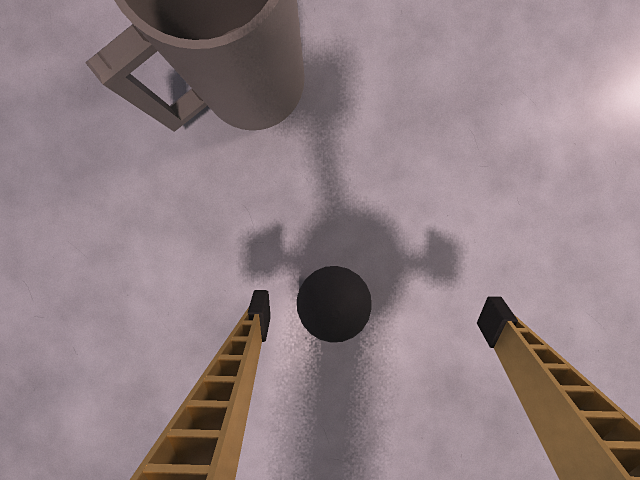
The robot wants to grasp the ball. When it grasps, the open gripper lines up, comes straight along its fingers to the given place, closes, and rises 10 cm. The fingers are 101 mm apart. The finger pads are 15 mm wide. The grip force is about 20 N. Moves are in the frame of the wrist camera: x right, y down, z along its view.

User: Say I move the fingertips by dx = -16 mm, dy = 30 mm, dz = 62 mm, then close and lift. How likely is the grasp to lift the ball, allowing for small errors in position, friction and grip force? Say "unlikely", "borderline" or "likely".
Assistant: borderline
